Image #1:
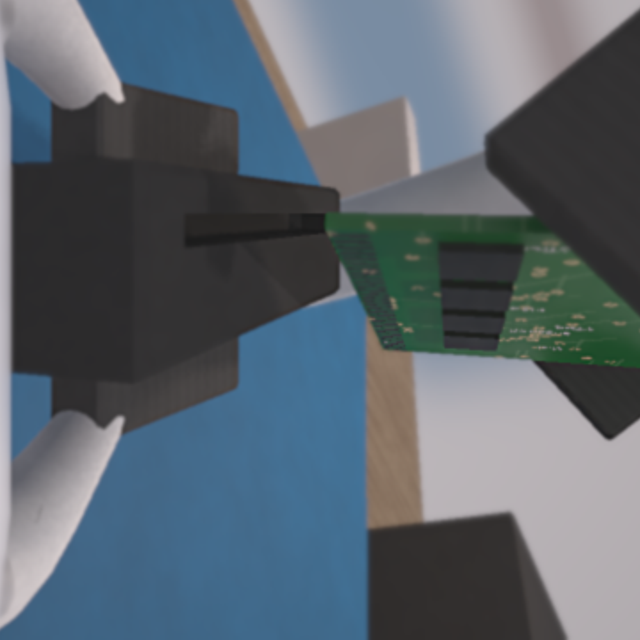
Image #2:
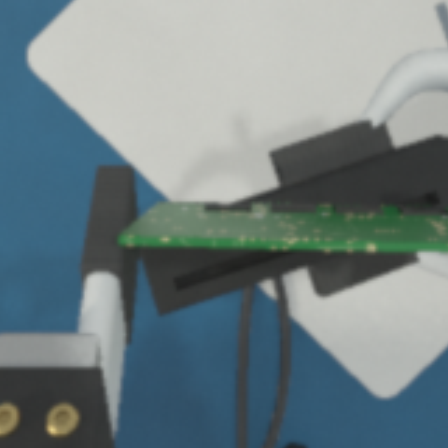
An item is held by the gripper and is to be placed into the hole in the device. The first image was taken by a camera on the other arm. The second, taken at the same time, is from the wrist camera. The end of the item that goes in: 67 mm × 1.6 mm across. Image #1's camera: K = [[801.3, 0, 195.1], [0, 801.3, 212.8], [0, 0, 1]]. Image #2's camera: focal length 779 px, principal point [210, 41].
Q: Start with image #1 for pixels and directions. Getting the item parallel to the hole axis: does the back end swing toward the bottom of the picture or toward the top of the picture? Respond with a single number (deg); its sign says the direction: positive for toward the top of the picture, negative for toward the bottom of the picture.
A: +1
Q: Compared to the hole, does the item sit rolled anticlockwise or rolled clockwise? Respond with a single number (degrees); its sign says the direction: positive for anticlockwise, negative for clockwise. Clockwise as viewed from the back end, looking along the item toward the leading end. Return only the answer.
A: -19
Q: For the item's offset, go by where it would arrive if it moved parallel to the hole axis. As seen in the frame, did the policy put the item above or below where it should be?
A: Below
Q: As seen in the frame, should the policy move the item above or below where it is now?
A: Above
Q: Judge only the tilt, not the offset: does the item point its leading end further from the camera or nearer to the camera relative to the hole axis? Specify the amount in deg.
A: 4° nearer
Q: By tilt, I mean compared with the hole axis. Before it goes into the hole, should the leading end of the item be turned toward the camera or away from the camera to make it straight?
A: away
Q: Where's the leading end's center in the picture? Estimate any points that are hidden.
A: [362, 301]
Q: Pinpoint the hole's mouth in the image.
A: [281, 225]
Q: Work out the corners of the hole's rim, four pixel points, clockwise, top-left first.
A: [183, 213], [334, 213], [334, 232], [183, 248]
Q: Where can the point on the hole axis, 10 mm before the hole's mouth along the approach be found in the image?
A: [355, 226]
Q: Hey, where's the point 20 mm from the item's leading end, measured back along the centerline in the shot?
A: [528, 309]
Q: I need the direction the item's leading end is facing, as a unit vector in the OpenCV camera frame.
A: [-0.95, -0.02, 0.31]
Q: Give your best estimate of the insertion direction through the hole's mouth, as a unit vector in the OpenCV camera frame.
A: [-0.93, 0.00, 0.37]
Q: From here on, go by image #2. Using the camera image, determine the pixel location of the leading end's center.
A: [301, 207]
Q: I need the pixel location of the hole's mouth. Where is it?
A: [307, 240]
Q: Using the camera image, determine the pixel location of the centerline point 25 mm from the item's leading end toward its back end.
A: [307, 222]
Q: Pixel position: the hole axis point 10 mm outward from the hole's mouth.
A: [312, 247]
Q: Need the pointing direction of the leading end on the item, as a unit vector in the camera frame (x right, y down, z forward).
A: [0.07, 0.09, 0.99]
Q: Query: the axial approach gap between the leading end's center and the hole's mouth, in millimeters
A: 11.0
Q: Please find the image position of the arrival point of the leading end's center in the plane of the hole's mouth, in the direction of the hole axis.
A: [296, 202]
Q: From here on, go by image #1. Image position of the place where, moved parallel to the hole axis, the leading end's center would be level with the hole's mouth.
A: [280, 297]
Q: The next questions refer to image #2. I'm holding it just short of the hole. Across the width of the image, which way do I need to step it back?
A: To the right.
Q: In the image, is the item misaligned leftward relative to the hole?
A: Yes
